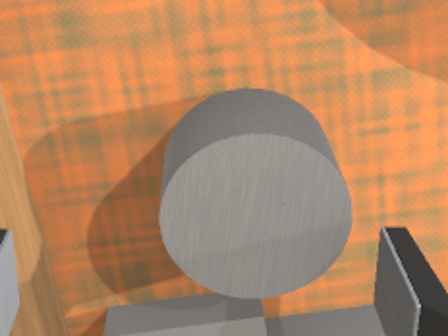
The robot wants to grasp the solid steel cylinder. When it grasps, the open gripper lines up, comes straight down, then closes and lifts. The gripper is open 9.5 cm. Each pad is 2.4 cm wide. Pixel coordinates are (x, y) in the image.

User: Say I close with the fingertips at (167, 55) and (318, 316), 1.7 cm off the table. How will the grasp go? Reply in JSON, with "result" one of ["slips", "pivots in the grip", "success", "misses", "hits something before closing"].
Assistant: {"result": "success"}
